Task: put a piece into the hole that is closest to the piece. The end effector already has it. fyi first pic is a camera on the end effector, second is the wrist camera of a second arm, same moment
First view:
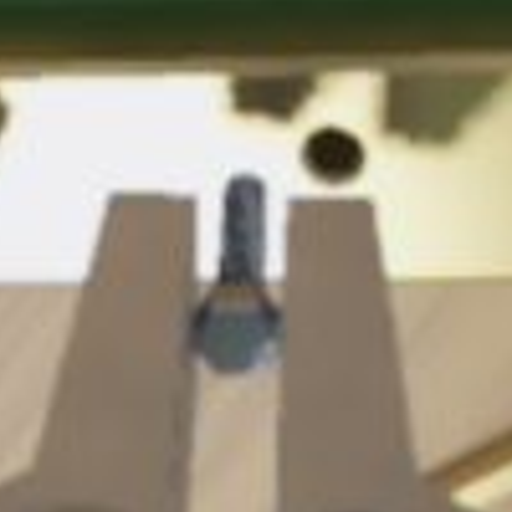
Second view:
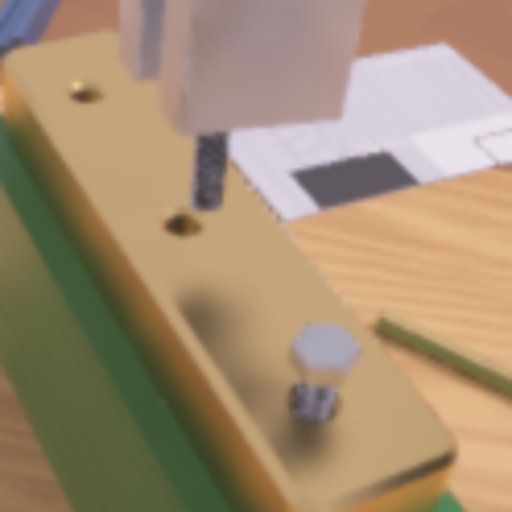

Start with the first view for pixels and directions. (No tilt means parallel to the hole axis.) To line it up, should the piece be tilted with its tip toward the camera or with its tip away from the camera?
Tilt it 2° with its tip away from the camera.

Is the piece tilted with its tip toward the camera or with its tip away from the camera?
It's tilted 2° with its tip toward the camera.

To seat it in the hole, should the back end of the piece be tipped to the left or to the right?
left

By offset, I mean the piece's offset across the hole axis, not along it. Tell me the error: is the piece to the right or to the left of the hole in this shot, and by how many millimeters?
To the left, 6.0 millimeters

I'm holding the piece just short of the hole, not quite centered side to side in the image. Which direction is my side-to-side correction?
Rightward.

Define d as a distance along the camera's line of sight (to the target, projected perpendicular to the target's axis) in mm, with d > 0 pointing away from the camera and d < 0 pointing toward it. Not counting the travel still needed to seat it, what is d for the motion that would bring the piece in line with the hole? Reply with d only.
-1.5

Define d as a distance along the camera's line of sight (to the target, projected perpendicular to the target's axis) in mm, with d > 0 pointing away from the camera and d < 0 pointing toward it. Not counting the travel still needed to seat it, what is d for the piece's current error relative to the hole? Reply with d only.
1.5

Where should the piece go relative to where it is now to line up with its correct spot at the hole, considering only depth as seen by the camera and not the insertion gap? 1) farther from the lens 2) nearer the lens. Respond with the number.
2
